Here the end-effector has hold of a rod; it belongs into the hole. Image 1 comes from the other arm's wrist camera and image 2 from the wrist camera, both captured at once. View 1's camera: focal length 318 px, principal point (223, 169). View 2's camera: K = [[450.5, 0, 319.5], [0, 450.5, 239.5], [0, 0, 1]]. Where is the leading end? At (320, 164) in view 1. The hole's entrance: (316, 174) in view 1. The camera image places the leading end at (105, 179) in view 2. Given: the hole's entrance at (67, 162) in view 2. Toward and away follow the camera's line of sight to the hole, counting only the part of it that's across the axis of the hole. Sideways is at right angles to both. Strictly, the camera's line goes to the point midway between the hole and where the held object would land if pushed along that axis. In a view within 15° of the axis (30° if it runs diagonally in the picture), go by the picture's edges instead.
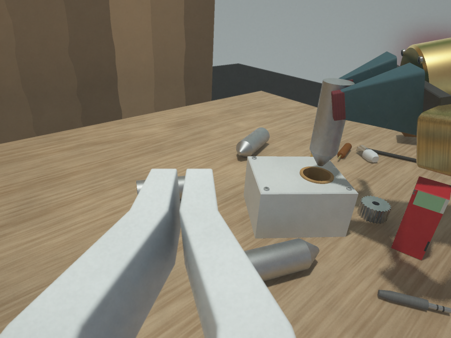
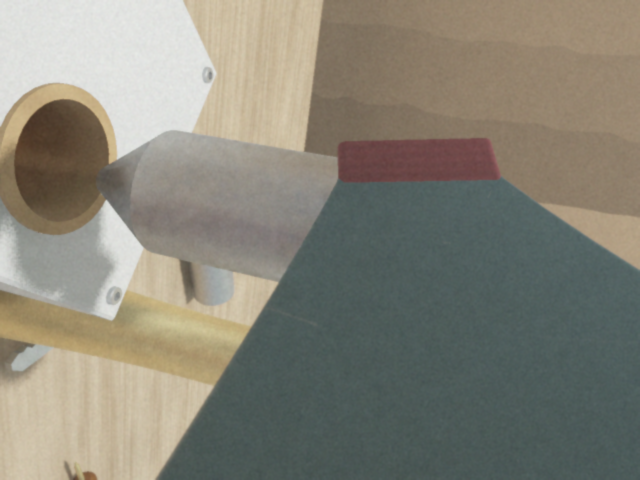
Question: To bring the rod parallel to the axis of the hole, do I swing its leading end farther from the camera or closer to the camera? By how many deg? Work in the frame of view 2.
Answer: 0°
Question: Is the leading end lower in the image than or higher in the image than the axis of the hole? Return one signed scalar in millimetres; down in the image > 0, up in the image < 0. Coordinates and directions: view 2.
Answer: 2
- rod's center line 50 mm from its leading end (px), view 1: (332, 107)
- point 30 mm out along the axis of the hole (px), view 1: (323, 141)
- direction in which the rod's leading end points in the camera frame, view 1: [-0.05, 0.88, 0.48]
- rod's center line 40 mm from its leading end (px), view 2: (308, 220)
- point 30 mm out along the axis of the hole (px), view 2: (211, 191)
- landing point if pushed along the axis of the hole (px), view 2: (66, 172)
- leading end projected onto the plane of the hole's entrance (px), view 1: (318, 173)
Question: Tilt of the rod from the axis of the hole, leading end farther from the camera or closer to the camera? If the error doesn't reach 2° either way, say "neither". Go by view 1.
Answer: neither
